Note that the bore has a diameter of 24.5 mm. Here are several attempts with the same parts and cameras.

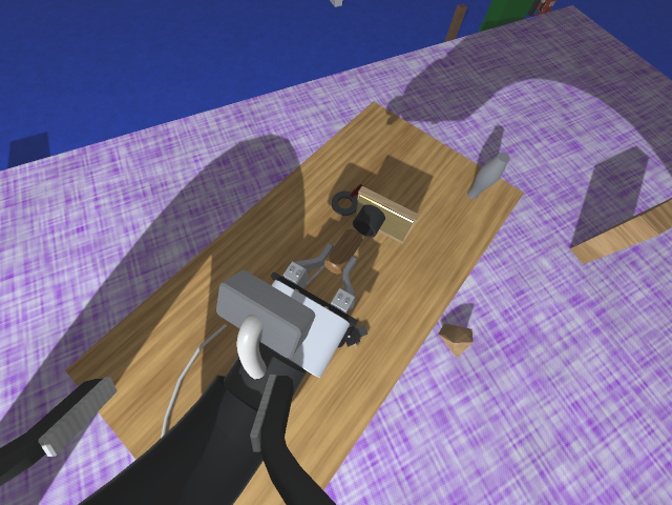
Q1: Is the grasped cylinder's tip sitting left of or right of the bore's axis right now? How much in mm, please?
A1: 5.3 mm left
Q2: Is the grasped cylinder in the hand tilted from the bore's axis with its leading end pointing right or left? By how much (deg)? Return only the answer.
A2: 2 deg right
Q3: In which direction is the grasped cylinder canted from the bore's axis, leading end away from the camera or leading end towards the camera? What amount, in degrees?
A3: 2 deg away
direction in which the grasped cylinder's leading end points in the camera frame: [0.52, -0.77, 0.36]
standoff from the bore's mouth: 11.0 mm

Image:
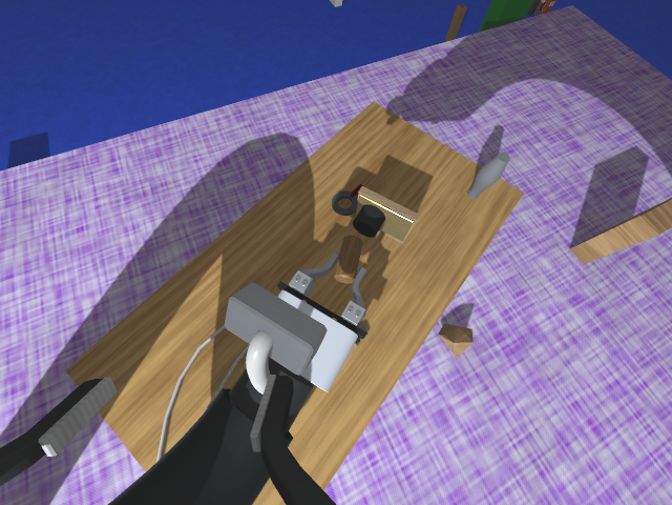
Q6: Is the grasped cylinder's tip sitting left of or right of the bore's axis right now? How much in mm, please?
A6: 4.0 mm left
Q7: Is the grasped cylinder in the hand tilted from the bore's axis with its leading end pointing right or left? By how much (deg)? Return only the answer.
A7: 18 deg left
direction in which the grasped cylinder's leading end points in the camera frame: [0.21, -0.90, 0.38]
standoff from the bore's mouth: 17.9 mm

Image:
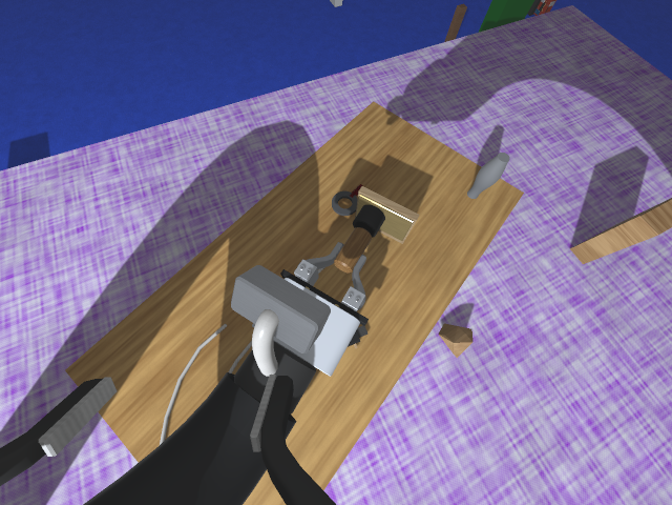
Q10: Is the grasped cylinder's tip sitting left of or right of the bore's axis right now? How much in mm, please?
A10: 1.9 mm right
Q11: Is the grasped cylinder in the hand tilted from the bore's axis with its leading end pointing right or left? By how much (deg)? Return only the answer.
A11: 0 deg
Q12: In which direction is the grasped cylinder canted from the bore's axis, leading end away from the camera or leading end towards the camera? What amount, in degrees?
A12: 0 deg
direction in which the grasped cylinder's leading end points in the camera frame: [0.50, -0.80, 0.34]
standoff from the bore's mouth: 4.6 mm

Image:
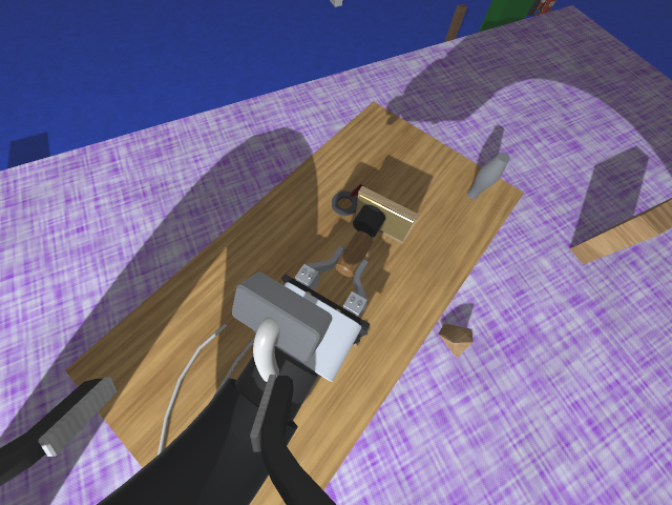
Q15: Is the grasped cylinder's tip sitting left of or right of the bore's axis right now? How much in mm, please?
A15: 5.4 mm right
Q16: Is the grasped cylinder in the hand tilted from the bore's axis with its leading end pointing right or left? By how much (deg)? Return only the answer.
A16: 0 deg
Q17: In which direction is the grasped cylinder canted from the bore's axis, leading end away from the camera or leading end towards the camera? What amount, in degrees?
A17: 0 deg
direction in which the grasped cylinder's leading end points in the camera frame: [0.50, -0.80, 0.34]
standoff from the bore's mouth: 7.8 mm

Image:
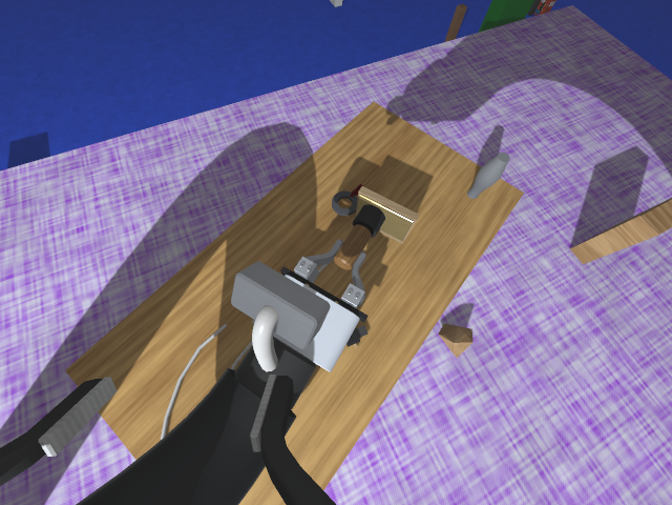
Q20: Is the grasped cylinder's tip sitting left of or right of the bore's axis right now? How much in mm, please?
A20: 0.0 mm
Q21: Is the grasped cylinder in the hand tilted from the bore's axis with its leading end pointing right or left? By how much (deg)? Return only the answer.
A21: 0 deg
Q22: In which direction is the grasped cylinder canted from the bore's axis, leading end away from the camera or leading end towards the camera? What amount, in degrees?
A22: 0 deg
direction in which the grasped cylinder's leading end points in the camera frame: [0.50, -0.80, 0.34]
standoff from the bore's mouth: 1.8 mm
